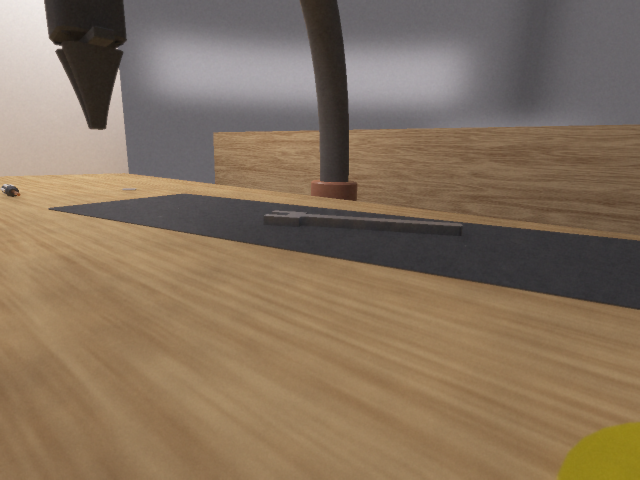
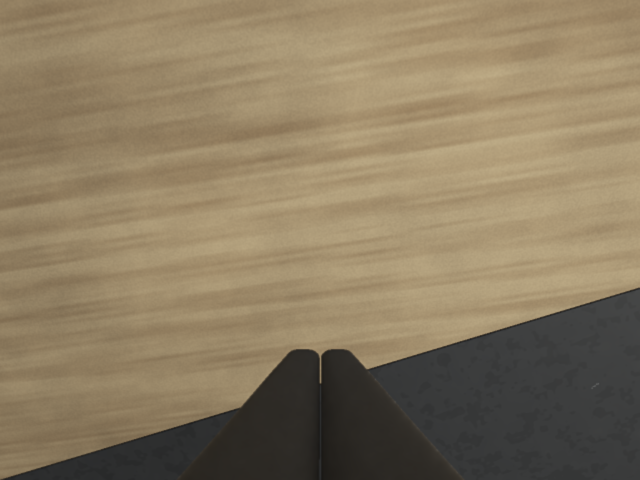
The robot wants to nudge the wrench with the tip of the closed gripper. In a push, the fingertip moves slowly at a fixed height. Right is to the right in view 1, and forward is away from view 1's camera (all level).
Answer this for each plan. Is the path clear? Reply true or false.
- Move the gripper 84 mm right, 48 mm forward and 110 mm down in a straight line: false
